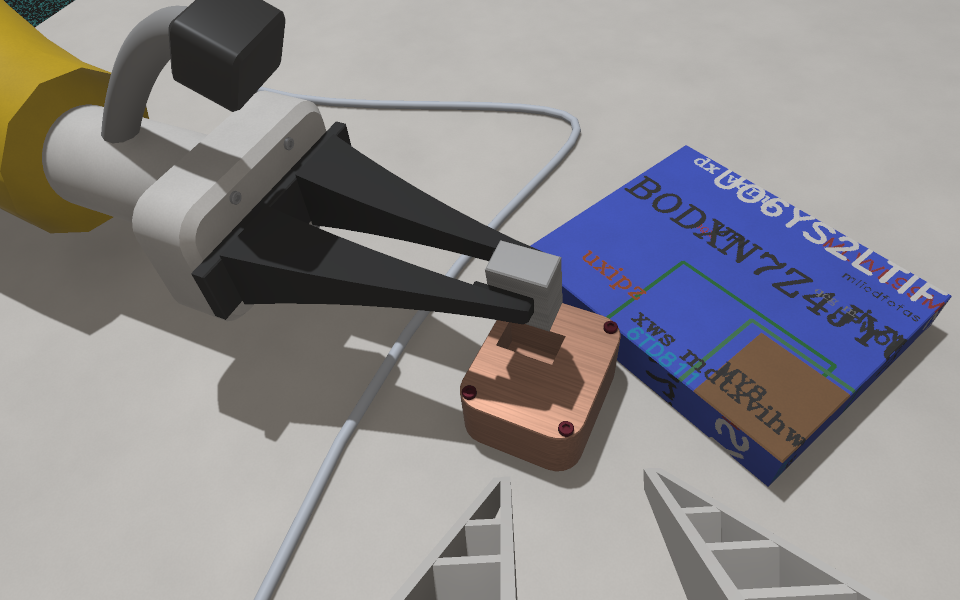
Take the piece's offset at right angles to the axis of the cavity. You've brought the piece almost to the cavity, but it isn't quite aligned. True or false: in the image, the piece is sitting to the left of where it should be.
True

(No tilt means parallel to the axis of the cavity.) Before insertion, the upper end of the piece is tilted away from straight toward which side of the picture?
Left

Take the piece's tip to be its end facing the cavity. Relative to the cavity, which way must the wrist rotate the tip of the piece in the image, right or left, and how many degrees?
Left, 3 degrees

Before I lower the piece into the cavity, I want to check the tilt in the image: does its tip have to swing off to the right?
No

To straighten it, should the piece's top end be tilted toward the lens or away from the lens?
Away from the lens, 6 degrees.

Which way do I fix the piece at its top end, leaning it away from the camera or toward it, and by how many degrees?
Away from the camera, 6°

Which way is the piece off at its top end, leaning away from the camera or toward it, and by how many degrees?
Toward the camera, 6°

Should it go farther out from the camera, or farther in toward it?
Farther out from the camera, 4.4 mm.
